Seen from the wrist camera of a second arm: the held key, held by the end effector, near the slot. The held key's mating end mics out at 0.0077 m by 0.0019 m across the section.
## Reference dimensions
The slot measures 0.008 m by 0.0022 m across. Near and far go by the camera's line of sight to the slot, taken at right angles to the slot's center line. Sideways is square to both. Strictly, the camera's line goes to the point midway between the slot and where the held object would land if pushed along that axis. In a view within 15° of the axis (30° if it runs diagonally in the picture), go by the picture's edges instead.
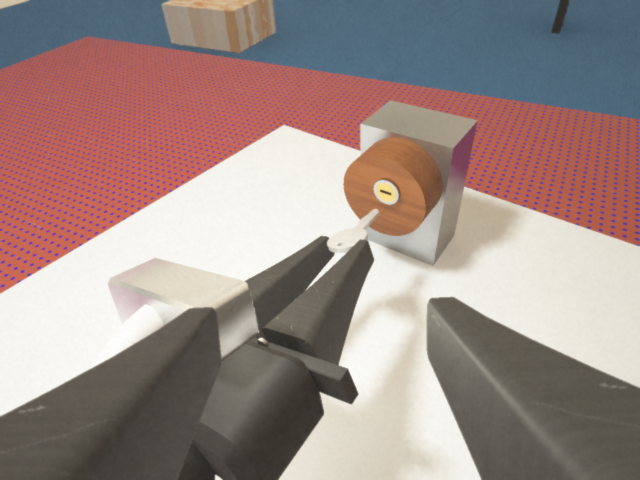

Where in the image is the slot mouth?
[385, 192]
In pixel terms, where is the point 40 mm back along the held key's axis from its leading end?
[342, 244]
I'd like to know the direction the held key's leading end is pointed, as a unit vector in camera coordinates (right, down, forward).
[0.54, -0.52, 0.66]
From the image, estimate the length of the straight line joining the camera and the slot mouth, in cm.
28.1 cm
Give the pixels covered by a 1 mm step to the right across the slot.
1.6
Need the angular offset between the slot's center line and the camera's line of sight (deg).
43°
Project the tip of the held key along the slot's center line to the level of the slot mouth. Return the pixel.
[387, 198]
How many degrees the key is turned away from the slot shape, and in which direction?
20° counterclockwise
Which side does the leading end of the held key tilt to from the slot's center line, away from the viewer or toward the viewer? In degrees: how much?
Away, 5°
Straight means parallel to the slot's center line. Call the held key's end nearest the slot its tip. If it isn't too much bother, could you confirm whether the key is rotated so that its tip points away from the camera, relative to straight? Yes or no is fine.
Yes
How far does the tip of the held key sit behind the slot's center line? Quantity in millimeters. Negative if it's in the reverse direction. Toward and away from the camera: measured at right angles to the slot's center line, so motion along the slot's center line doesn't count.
2.7
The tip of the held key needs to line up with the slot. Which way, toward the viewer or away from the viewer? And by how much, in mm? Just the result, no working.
Toward, 2.7 mm
